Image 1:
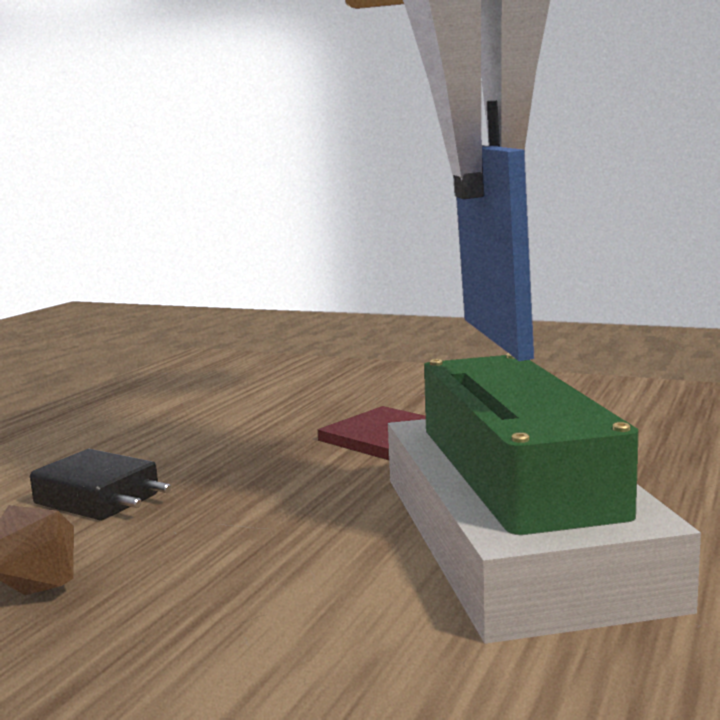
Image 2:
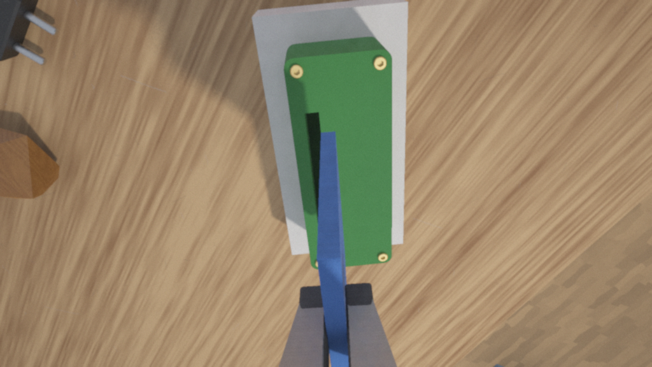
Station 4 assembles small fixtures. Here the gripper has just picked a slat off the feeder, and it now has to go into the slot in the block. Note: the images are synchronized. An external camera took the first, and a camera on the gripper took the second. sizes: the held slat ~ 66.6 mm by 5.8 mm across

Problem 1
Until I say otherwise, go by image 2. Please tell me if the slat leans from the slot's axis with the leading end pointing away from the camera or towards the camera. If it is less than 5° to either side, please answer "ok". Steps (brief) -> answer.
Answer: If it were straight, the slat would be seen about 33° from end-on
It's seen about 35° from end-on
Its tail end leans 35 - 33 = 2° away from the camera, so its leading end points towards the camera
Answer: ok

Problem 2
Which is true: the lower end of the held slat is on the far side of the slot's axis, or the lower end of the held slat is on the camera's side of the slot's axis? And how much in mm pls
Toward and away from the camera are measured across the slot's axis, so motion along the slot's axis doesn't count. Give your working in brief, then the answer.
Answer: Image 2: leading end at [334, 199], slot at [318, 176]
Image 1: leading end at [496, 338], slot at [481, 394]
Let g be the gap along the axis, d the offset away from image 2's camera, and s the offset to the right in image 2
s ≈ 6.2 mm
In image 2 it looks 10.6 mm out along the axis: 0.49 g + 0.87 d - 0.03 s = 10.6
In image 1 it looks 21.9 mm out along the axis: 0.96 g - 0.27 d + 0.08 s = 21.9
Solving: g = 22.3 mm, d = -0.1 mm
Answer: camera's side, 0.1 mm
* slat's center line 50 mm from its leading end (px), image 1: [488, 209]
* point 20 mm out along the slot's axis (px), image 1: [481, 344]
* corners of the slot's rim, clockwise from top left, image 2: [304, 113], [318, 112], [330, 229], [318, 231]
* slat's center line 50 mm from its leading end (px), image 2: [336, 282]
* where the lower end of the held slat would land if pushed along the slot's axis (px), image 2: [331, 175]
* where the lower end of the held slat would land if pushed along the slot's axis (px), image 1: [496, 392]
